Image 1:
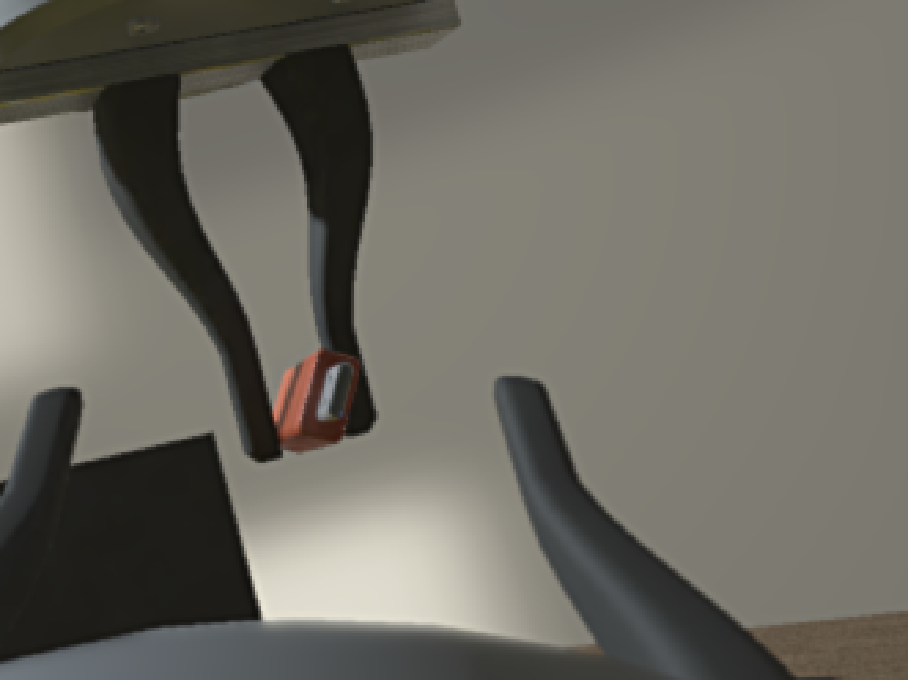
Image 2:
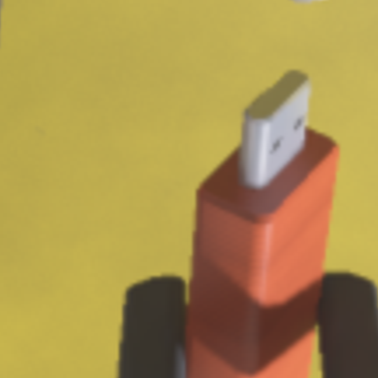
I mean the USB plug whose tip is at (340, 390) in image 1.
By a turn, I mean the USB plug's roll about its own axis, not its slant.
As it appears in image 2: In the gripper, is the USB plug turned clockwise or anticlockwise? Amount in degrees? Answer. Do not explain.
Clockwise, 32 degrees
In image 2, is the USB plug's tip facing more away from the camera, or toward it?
Toward
